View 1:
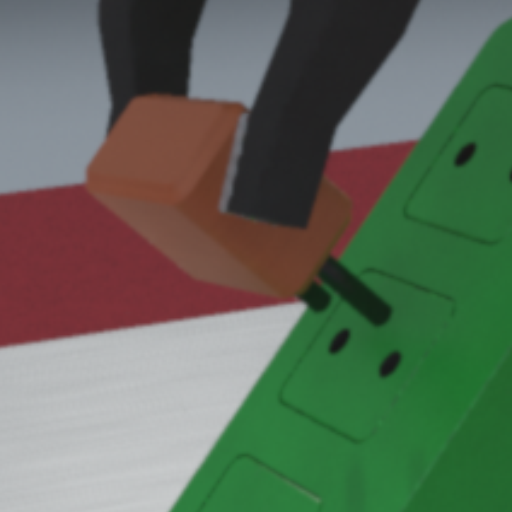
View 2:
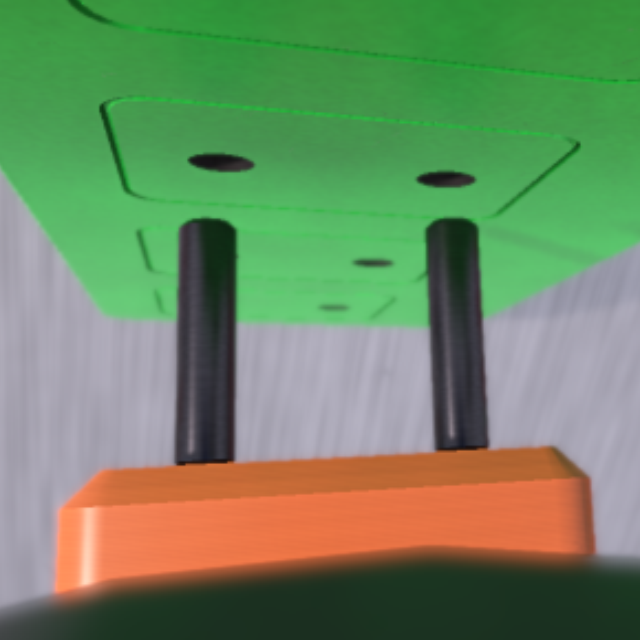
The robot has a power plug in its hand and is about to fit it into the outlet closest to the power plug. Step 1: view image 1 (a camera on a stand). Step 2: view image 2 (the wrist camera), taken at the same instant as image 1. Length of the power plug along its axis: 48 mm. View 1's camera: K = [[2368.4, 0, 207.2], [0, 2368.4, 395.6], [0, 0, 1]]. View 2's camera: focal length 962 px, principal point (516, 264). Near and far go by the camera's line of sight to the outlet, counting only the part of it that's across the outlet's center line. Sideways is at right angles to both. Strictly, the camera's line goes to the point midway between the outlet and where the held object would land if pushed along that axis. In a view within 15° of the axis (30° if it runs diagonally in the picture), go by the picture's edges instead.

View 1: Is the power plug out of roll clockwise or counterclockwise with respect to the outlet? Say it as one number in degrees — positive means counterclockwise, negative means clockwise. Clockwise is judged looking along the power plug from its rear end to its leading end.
6

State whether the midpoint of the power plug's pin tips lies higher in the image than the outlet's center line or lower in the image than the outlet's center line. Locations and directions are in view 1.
higher

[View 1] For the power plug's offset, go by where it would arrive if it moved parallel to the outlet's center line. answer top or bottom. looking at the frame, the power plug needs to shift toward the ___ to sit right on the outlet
bottom

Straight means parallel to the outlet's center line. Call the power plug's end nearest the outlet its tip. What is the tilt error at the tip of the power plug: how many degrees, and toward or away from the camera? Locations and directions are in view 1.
2° away from the camera

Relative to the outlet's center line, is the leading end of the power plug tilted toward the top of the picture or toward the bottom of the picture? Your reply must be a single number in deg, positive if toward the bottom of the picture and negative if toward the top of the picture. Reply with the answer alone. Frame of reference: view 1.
3

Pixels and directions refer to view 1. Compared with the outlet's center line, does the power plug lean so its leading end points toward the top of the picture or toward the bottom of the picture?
down
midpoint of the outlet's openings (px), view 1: (364, 352)
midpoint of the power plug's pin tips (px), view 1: (353, 311)
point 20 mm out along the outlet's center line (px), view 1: (279, 289)
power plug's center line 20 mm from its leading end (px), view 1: (273, 242)
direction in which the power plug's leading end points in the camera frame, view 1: [0.69, 0.55, 0.47]
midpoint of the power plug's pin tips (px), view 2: (332, 223)
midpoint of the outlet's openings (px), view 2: (337, 171)
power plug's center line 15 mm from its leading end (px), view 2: (336, 413)
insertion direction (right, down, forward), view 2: [-0.01, -0.98, 0.19]
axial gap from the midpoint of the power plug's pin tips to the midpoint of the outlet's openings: 6 mm
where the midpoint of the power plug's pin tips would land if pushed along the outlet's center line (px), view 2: (334, 154)
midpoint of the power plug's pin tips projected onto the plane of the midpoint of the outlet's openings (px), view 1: (377, 328)
